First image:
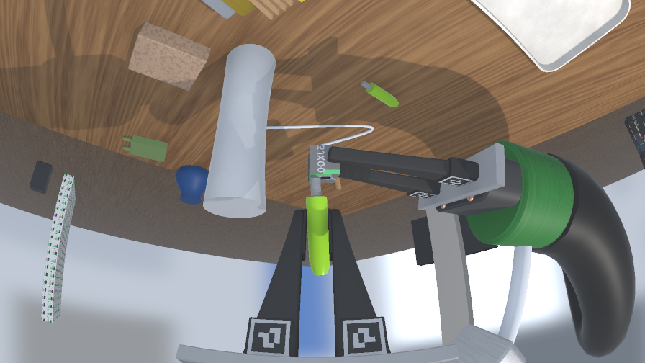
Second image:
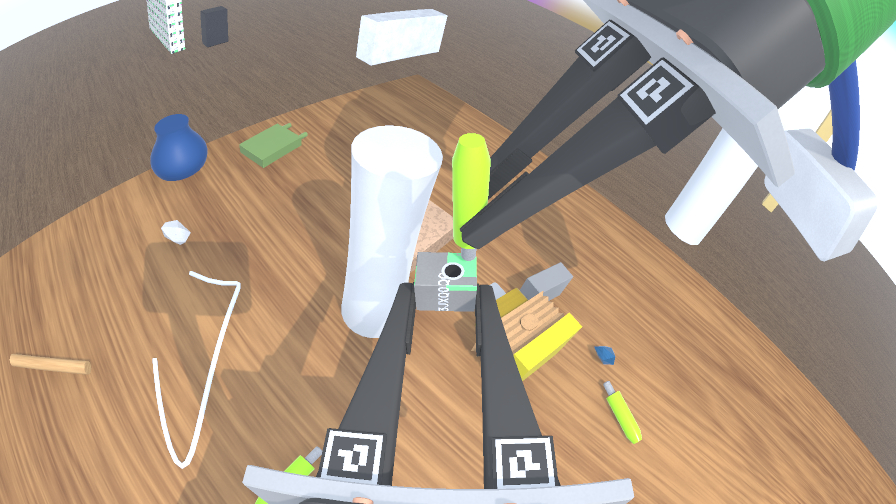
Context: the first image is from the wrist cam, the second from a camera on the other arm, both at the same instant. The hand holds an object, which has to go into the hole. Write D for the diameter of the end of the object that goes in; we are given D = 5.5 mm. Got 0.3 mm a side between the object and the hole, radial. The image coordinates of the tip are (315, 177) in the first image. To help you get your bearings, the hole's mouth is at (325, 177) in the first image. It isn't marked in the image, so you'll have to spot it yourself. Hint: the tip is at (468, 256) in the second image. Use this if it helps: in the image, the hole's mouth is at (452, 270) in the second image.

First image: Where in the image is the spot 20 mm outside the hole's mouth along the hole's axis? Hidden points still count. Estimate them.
(326, 213)
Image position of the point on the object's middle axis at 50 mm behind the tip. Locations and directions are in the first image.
(320, 271)
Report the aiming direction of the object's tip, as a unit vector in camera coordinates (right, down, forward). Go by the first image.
[-0.06, -0.98, 0.18]
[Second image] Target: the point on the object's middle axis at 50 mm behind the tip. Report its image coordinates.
(471, 145)
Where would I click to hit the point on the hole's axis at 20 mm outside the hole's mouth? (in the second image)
(453, 231)
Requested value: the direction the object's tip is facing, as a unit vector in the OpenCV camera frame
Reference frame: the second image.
[0.02, 0.64, 0.77]
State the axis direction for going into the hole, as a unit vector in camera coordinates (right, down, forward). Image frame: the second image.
[0.00, 0.67, 0.74]
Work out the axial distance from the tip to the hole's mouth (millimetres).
1 mm
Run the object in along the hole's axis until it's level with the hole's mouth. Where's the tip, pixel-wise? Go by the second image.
(468, 258)
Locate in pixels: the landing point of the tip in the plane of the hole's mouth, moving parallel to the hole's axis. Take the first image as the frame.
(315, 175)
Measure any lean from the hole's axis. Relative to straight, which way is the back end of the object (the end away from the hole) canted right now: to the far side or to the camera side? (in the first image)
Far side
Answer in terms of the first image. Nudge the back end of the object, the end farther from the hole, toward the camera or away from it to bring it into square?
Toward the camera
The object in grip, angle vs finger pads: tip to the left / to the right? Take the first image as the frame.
left
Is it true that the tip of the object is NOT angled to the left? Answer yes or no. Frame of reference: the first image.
no
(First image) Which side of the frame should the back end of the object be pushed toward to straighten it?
Left
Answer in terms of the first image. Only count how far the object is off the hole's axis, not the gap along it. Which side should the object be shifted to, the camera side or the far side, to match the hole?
The far side, 6 mm.
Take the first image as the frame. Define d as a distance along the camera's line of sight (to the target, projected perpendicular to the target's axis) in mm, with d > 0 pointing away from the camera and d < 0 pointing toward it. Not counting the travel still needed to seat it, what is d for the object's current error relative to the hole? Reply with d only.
-6
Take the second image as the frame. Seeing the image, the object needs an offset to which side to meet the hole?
The left
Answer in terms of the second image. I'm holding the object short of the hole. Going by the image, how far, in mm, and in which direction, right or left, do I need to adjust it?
5 mm, left
